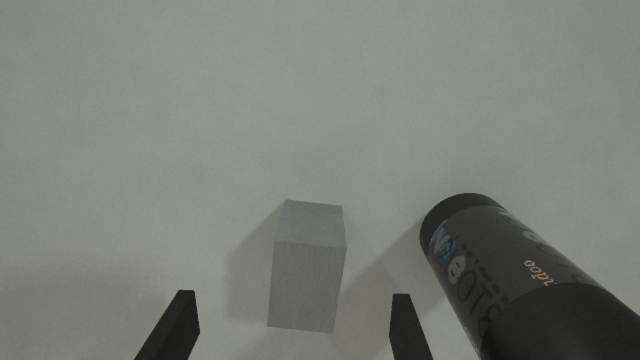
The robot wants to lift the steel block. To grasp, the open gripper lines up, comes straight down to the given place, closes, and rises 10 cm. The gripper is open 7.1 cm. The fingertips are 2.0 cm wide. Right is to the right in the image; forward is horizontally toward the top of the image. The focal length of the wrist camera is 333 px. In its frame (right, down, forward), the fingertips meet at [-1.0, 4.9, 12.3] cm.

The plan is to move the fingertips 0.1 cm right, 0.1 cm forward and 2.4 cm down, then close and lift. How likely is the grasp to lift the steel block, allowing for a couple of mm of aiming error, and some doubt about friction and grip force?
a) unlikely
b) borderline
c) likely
c

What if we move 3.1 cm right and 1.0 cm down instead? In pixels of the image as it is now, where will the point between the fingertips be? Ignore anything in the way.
[373, 296]

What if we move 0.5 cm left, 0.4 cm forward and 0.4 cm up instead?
[278, 312]

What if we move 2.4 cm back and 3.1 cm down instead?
[300, 307]

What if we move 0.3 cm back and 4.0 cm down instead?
[301, 261]

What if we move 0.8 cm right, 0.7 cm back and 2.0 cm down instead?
[315, 294]
